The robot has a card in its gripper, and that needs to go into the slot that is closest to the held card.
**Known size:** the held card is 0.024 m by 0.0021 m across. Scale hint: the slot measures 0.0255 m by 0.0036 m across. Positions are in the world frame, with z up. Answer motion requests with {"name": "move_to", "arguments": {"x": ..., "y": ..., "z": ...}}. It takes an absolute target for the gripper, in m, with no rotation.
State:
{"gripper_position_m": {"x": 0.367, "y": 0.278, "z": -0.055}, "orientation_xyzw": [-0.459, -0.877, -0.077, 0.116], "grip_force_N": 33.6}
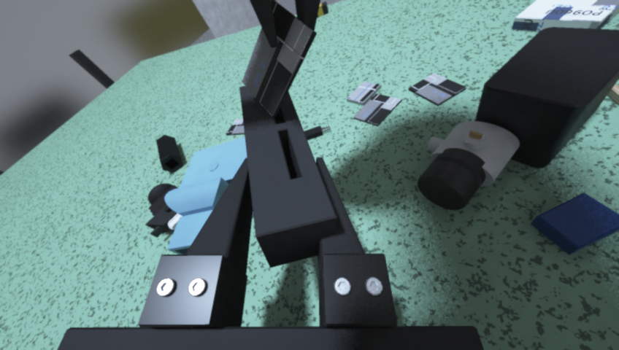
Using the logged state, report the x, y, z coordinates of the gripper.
{"x": 0.367, "y": 0.278, "z": -0.055}

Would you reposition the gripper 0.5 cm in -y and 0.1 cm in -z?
{"name": "move_to", "arguments": {"x": 0.367, "y": 0.273, "z": -0.056}}
